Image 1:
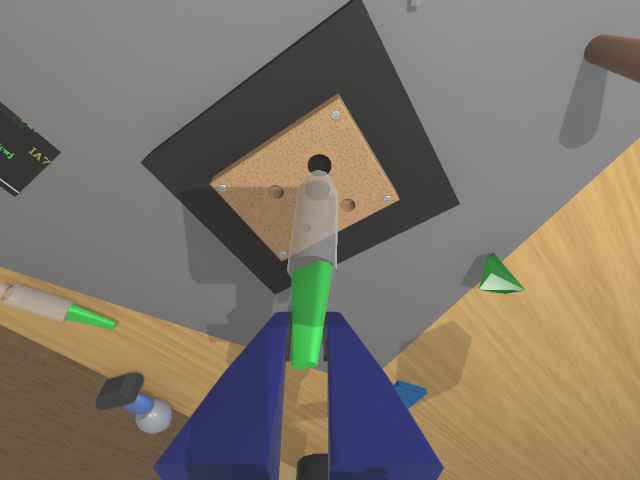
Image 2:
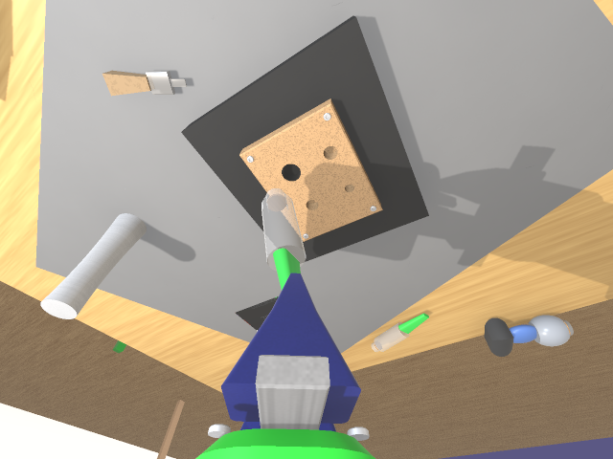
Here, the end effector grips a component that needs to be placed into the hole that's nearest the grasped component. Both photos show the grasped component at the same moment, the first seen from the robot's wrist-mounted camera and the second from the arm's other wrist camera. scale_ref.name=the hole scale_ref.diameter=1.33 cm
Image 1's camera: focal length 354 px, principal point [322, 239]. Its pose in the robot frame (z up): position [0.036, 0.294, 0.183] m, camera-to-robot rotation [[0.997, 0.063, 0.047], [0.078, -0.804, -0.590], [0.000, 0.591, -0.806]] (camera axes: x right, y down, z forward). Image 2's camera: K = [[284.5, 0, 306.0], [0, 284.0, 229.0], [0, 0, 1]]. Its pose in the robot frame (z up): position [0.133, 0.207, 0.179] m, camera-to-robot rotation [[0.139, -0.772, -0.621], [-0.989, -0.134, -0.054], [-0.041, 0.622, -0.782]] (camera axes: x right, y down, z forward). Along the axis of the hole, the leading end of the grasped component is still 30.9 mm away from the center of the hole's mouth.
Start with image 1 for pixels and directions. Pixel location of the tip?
[318, 180]
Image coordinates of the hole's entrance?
[319, 165]
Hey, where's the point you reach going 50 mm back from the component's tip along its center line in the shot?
[312, 266]
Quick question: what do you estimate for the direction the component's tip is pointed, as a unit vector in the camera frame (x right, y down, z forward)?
[0.04, -0.76, 0.65]
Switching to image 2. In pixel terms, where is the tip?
[275, 195]
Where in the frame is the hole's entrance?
[291, 172]
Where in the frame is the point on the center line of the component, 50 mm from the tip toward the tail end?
[286, 255]
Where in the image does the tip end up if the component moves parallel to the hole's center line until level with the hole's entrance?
[281, 172]
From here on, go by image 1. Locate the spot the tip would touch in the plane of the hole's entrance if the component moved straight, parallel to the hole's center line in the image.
[319, 153]
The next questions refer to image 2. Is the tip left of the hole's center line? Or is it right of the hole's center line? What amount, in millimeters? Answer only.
left, 7 mm
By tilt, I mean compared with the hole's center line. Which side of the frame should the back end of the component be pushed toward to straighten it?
Left
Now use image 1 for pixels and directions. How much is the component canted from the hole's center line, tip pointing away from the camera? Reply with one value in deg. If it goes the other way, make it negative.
-12.9
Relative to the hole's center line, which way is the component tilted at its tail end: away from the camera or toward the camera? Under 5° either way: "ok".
away
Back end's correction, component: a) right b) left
a
